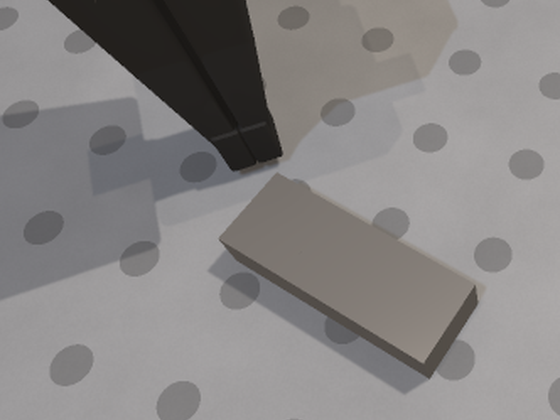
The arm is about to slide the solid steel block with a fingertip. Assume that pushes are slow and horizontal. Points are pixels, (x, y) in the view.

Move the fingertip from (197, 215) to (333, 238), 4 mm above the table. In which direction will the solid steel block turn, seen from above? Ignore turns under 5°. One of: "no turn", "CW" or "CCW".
CW
